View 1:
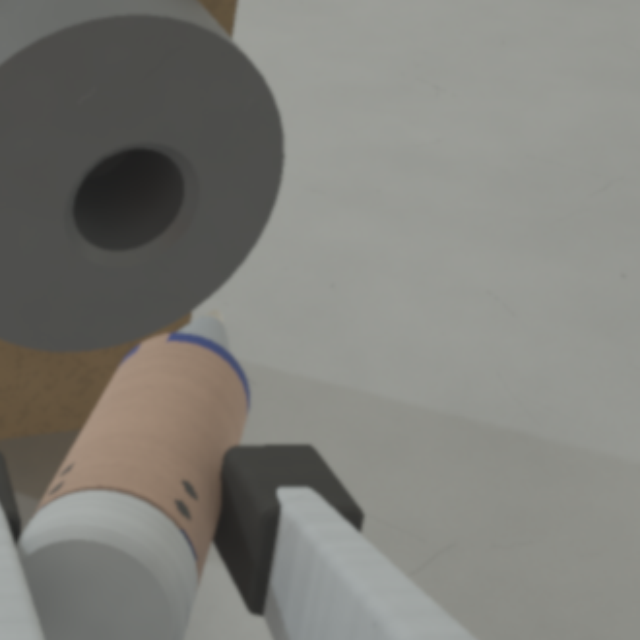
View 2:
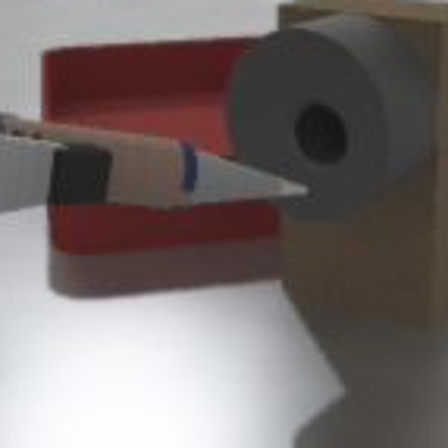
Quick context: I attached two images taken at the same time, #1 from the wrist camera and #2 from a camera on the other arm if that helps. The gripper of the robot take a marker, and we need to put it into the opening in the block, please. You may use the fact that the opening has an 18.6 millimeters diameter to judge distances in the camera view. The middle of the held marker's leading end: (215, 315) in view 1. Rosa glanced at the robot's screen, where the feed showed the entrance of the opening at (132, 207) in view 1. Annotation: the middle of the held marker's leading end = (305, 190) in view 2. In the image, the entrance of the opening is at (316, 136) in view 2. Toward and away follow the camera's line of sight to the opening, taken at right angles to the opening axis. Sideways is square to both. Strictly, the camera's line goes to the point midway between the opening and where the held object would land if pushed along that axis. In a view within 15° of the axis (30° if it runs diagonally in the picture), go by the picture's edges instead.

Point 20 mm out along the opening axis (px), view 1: (170, 272)
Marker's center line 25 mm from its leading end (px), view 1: (193, 367)
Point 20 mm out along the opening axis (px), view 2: (276, 153)
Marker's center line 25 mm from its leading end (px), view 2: (225, 180)
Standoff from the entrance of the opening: 18.6 mm
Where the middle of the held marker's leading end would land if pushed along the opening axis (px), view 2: (341, 173)
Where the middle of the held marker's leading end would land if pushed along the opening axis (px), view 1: (178, 253)

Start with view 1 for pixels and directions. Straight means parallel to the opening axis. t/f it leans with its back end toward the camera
true

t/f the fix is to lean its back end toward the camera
false

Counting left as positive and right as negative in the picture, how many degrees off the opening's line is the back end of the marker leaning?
15°

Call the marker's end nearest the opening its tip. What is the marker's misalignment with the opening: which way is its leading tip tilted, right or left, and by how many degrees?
Right, 15 degrees

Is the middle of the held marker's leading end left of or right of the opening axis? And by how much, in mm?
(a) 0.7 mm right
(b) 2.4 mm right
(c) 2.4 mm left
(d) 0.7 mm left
b

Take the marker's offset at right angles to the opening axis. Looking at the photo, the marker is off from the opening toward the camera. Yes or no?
No

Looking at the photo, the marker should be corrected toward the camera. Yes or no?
Yes

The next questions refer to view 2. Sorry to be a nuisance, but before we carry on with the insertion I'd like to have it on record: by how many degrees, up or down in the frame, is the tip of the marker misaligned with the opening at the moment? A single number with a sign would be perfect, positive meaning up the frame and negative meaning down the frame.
-28°
